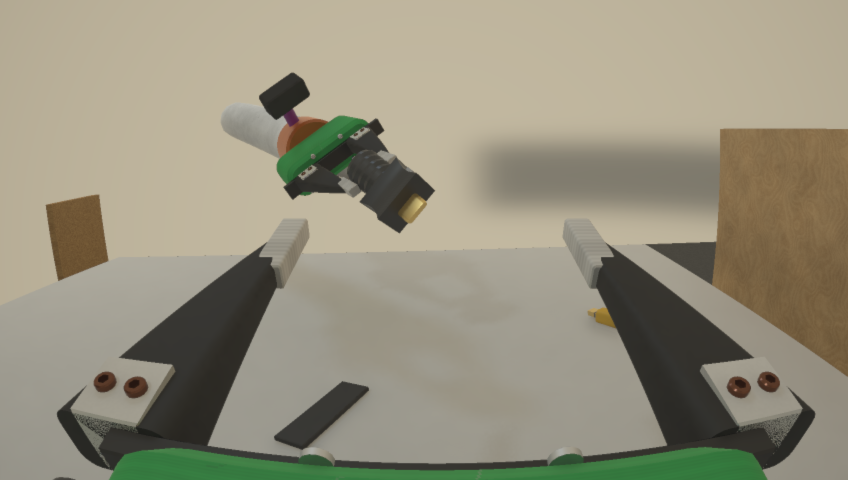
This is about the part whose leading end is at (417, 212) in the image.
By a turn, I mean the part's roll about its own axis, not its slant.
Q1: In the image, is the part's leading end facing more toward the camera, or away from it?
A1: Toward

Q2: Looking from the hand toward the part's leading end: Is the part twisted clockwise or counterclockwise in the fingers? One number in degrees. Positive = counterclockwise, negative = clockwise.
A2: -19
